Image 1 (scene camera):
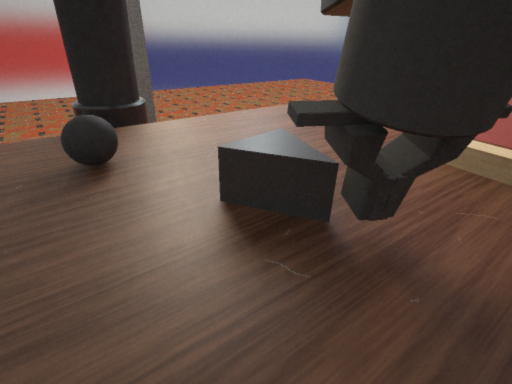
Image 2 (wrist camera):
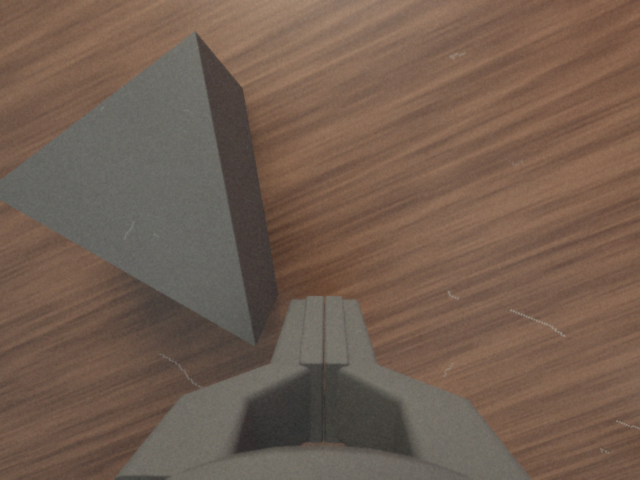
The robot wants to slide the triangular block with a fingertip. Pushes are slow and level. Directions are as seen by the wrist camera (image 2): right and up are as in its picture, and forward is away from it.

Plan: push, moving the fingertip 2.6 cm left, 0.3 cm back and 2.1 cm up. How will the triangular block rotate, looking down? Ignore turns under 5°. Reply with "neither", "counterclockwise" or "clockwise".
clockwise
